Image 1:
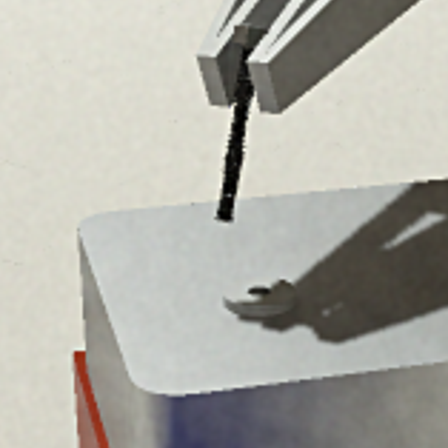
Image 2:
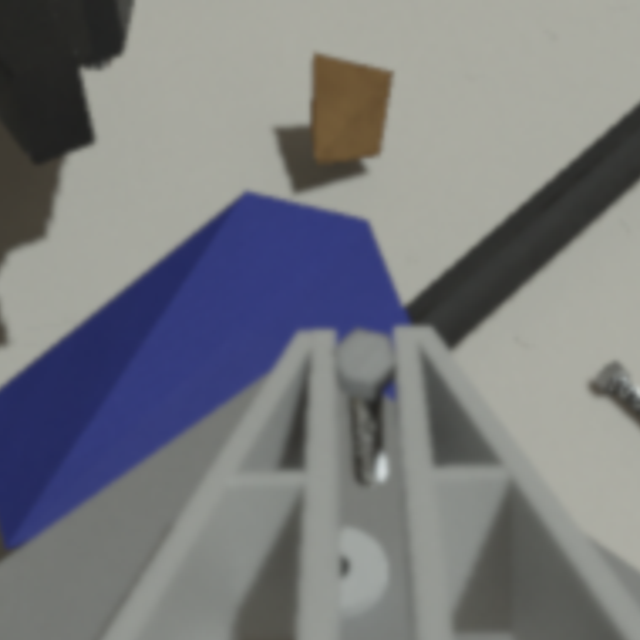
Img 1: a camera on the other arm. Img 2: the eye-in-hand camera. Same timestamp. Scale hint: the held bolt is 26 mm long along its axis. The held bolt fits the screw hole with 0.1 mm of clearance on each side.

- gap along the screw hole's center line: 10.2 mm
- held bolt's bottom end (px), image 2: [368, 474]

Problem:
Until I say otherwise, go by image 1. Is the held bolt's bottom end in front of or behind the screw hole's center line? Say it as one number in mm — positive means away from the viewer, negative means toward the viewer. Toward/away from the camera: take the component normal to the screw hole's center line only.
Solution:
-0.2
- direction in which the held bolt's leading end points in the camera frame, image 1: [-0.16, 0.99, 0.01]
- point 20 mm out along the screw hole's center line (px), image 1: [256, 151]
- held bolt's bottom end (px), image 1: [224, 222]
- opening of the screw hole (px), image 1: [259, 291]

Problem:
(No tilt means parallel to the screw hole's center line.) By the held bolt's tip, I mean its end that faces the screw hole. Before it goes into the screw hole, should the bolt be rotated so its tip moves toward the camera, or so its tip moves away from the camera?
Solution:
It should be rotated so its tip moves away from the camera.
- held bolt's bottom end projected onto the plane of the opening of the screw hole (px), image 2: [372, 545]
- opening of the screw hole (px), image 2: [333, 566]
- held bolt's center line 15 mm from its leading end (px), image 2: [366, 411]
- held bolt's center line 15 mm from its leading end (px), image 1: [241, 111]
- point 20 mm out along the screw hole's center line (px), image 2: [322, 422]
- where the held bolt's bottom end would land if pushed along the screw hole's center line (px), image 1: [226, 292]

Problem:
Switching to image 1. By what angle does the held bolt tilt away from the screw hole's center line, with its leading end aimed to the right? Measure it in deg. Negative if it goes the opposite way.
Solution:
-10

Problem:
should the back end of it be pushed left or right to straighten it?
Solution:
left

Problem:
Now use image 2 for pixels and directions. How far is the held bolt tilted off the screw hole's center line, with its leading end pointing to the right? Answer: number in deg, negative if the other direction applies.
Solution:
0
